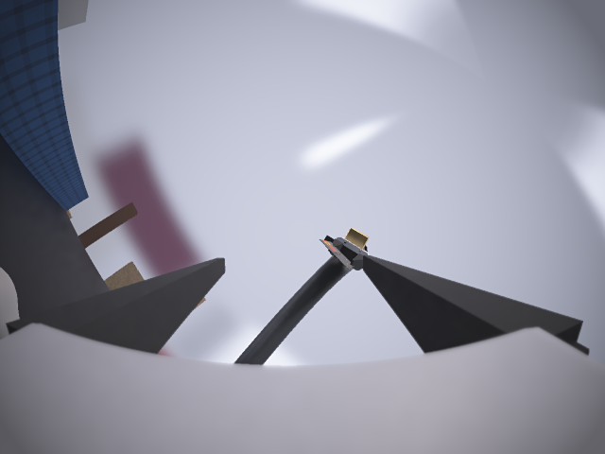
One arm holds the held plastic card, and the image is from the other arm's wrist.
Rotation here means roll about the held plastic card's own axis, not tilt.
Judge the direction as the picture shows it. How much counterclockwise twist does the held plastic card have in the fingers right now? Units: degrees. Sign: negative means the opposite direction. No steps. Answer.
-14

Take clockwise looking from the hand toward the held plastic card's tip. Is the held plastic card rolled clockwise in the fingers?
no
